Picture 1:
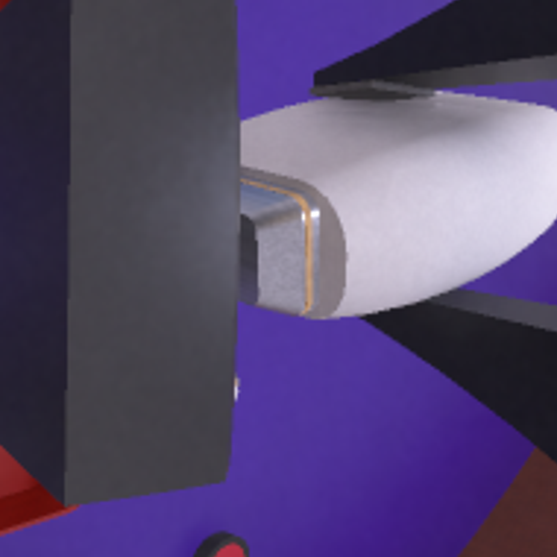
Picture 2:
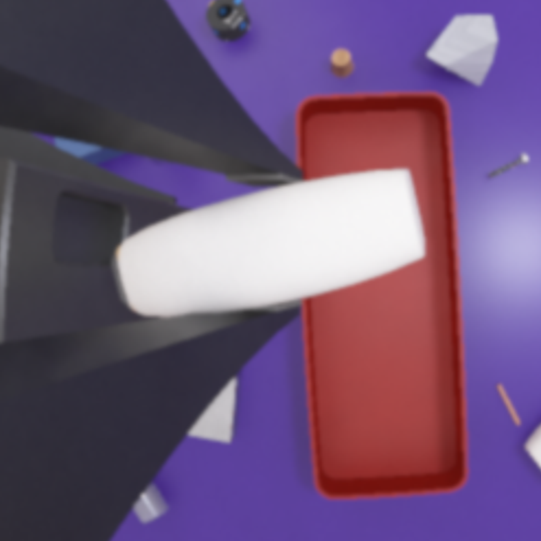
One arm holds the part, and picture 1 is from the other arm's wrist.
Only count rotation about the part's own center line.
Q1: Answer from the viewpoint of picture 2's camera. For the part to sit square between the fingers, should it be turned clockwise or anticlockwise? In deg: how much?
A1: 9° clockwise
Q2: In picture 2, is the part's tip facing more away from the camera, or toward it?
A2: away
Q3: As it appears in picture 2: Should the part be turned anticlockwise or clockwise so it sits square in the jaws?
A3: clockwise
